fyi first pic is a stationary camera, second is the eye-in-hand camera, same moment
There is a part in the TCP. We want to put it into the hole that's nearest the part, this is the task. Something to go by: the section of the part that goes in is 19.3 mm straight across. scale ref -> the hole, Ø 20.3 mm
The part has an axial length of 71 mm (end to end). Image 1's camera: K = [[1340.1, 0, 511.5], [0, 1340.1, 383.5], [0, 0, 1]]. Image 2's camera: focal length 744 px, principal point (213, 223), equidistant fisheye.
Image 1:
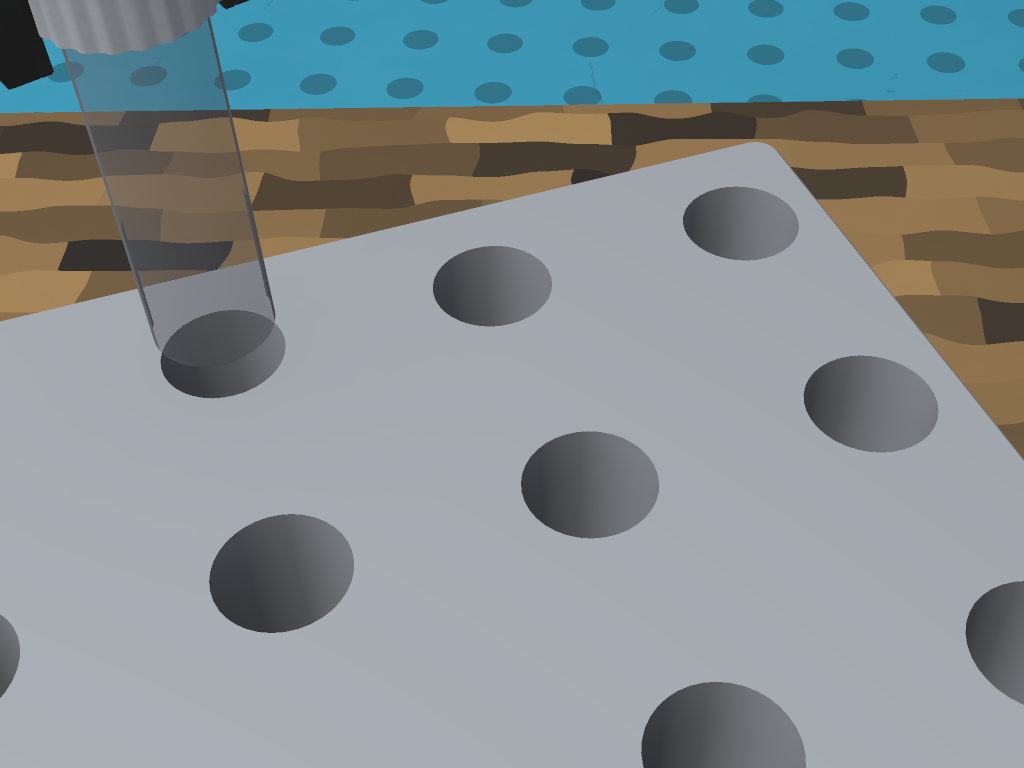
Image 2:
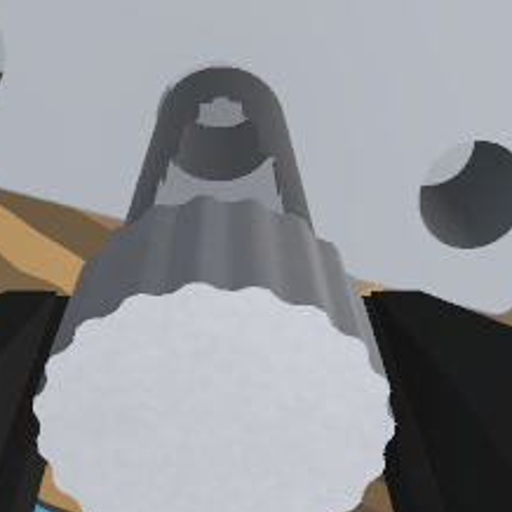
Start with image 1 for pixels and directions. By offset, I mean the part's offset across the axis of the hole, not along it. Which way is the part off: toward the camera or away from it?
Toward the camera, 1.6 mm.

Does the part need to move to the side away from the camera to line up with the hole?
Yes
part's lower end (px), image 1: (215, 327)
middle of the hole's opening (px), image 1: (223, 352)
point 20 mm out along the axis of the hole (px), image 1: (198, 259)
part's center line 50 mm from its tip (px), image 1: (141, 52)
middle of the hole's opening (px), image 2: (218, 122)
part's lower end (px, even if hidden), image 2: (221, 127)
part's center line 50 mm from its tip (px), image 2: (217, 289)
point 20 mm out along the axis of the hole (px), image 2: (216, 164)
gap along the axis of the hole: 7.2 mm
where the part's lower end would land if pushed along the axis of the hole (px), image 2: (221, 114)
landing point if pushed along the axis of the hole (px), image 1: (224, 359)

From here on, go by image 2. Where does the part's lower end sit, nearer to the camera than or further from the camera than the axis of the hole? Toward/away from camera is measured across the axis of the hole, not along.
nearer

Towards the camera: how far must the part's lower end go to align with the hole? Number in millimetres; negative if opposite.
-1.5
